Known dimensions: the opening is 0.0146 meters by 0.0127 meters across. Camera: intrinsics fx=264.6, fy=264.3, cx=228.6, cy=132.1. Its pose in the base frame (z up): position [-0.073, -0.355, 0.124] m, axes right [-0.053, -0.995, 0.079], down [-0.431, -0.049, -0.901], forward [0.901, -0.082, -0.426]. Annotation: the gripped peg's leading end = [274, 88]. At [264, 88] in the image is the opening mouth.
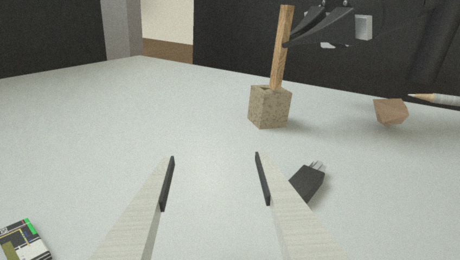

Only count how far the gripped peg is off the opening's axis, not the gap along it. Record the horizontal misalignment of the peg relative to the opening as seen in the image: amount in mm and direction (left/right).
11 mm right
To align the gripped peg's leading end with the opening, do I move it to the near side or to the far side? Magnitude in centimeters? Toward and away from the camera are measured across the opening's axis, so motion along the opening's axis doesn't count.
Can't tell exactly from this view: probably between 0.3 cm to the near side and 1.5 cm to the far side. A closer look or another angle would help.
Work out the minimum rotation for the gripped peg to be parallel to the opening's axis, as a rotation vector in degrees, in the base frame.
[0, 0, 0]
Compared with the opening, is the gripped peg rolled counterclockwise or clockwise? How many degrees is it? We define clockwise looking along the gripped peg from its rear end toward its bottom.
Can't tell exactly from this view: probably between 26° clockwise and 12° counterclockwise. I'd look again from closer, or from another side.
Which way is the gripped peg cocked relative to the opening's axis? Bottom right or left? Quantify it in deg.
0°
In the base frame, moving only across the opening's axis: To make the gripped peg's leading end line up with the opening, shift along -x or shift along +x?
+x
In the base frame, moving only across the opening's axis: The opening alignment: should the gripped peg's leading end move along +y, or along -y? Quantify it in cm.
+y, 0.8 cm
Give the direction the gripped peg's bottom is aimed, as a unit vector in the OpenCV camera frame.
[-0.08, 0.90, 0.43]
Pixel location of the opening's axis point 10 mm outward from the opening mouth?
[265, 79]
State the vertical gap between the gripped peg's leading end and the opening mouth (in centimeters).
0.4 cm
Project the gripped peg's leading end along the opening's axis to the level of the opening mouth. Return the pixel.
[274, 92]
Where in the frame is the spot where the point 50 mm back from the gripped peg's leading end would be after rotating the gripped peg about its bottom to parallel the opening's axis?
[281, 41]
